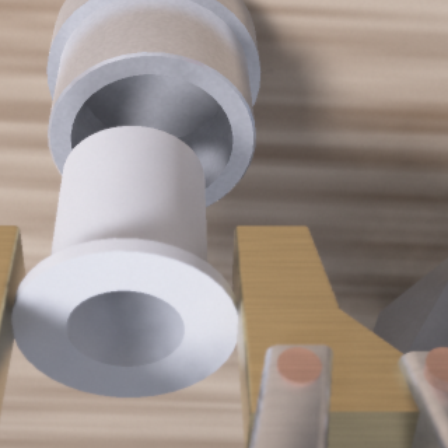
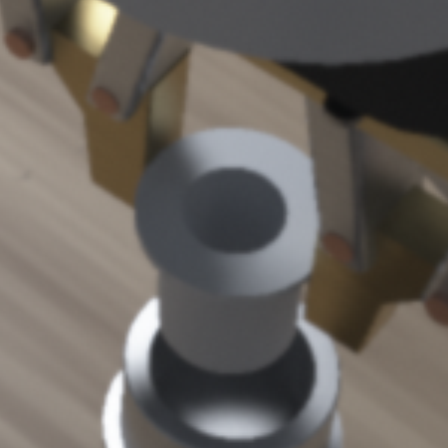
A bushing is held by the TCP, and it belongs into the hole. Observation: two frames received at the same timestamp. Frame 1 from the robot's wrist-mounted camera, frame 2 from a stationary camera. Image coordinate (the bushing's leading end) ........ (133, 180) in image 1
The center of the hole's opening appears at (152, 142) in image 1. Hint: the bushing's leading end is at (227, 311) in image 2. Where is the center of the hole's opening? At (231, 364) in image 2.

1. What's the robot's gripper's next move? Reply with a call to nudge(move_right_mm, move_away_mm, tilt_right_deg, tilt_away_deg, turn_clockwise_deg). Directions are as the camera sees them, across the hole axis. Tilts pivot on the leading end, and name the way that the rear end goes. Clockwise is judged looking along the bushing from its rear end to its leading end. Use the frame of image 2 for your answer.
nudge(1.7, -1.9, 2, 3, 0)
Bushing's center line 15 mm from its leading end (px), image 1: (129, 259)
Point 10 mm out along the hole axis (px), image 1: (150, 184)
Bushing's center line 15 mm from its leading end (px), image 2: (231, 255)
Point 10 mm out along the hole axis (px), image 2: (237, 325)
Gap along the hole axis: 10 mm
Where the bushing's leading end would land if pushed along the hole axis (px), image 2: (221, 350)
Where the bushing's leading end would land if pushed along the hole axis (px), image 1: (136, 137)

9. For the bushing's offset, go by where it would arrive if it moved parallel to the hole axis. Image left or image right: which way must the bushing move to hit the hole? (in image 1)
Image right

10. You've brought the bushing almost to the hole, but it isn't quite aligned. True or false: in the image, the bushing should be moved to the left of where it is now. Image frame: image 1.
False

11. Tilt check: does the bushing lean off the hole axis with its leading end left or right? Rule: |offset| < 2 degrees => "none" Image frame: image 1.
none
